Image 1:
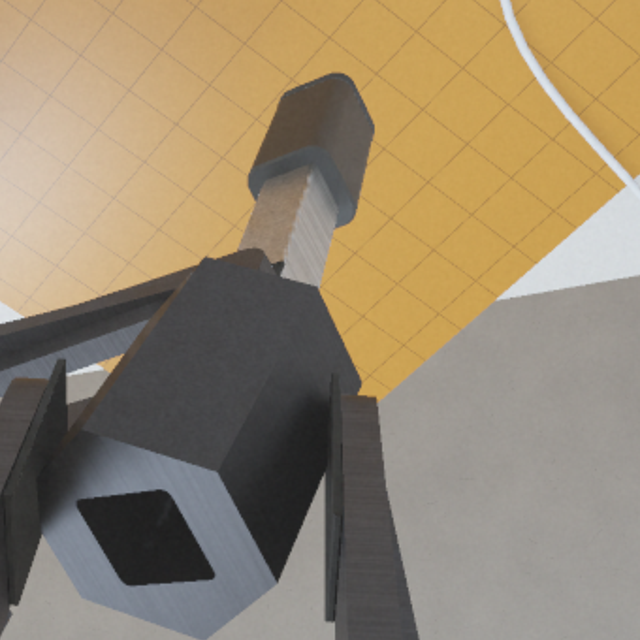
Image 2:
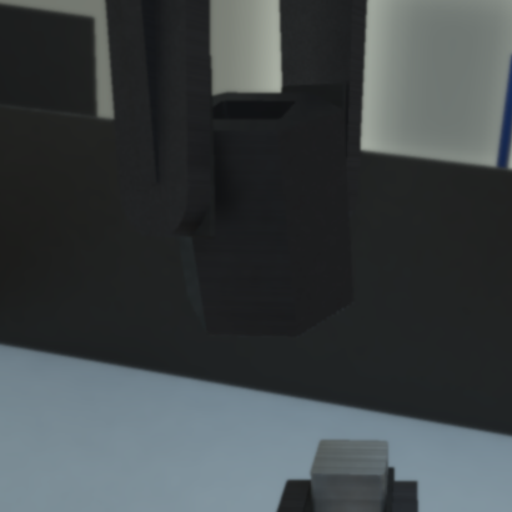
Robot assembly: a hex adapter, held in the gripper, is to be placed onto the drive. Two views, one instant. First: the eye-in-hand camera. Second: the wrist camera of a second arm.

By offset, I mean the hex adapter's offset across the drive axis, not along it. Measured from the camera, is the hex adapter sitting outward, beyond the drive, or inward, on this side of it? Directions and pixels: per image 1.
Inward
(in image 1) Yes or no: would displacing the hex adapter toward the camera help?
No
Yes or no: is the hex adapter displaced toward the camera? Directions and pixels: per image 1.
Yes
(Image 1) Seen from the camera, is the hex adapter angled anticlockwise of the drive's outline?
No
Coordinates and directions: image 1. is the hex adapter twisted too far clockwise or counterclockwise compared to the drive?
clockwise
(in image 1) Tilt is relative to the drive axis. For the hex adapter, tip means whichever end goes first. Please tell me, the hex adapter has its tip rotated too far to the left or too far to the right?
Too far to the right.
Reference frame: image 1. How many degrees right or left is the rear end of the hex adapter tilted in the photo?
8° left.
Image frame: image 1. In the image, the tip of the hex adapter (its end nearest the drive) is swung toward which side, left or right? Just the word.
right
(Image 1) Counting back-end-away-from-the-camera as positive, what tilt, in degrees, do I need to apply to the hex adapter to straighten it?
-6 degrees
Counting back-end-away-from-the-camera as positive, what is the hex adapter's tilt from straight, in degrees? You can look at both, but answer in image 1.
6 degrees
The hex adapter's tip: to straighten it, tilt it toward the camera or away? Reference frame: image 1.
Away, by 6°.
